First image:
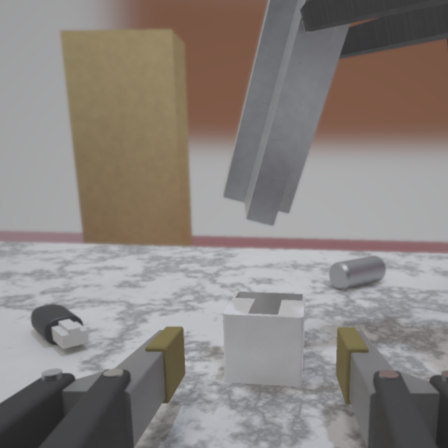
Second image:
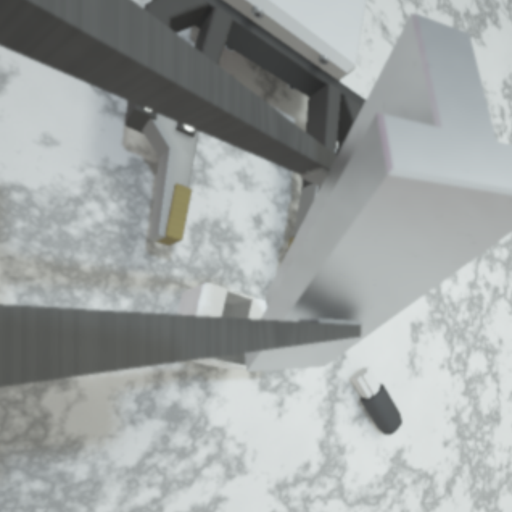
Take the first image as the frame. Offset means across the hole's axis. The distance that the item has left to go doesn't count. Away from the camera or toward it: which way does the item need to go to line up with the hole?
toward

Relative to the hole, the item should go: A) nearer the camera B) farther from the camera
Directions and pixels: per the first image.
A

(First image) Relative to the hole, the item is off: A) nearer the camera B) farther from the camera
B

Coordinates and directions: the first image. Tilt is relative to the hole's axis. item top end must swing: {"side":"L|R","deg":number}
{"side":"L","deg":15.3}

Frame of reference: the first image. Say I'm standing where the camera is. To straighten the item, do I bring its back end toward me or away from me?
Away

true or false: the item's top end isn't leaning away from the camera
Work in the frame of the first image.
true

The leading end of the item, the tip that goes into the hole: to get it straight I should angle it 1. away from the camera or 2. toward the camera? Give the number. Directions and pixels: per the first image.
2

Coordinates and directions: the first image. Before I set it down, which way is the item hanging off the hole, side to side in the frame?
Left

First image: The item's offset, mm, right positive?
-4 mm

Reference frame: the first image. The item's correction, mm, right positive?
4 mm
